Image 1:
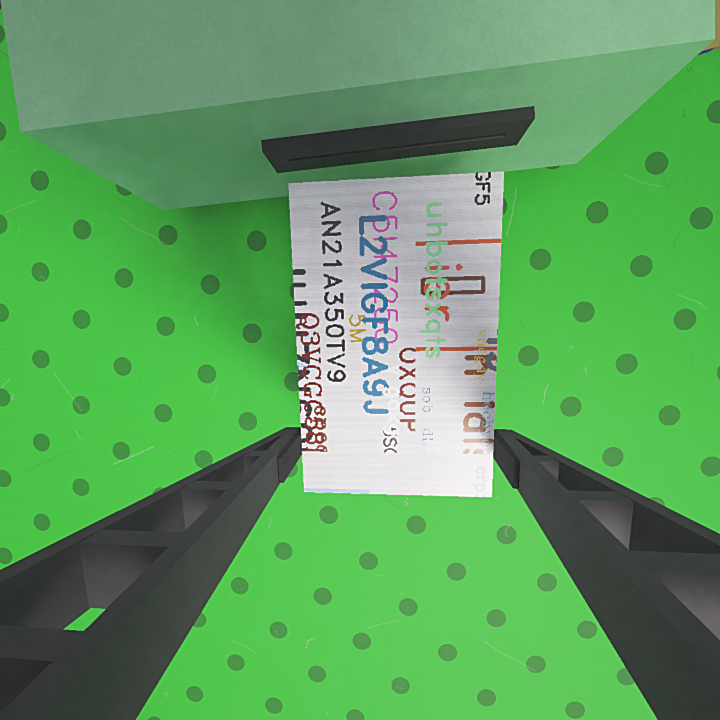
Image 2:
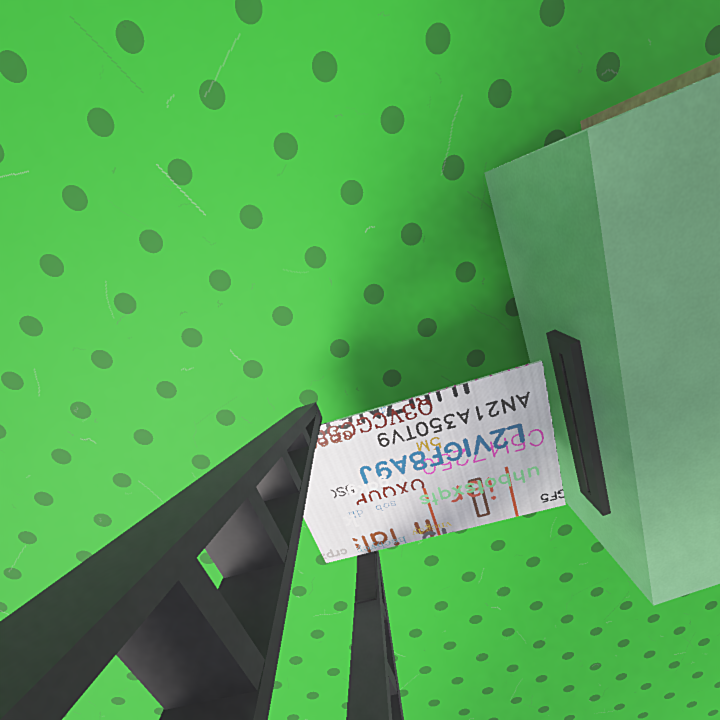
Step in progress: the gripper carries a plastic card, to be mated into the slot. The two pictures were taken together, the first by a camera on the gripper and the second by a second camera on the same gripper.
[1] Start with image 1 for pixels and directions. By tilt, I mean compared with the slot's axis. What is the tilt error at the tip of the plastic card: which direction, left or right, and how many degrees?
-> Right, 4°
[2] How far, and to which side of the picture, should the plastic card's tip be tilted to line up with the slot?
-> 4° to the left
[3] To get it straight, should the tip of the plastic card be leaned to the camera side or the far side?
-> Lean it 4° to the far side.
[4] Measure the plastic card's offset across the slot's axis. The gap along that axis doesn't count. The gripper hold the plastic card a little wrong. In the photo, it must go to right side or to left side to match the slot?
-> Right side
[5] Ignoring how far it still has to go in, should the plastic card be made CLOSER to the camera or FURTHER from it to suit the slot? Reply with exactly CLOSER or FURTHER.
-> FURTHER
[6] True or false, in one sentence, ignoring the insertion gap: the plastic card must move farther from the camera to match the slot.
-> True, it must move farther from the camera.
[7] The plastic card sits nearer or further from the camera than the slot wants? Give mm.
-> Nearer, 1.2 mm.
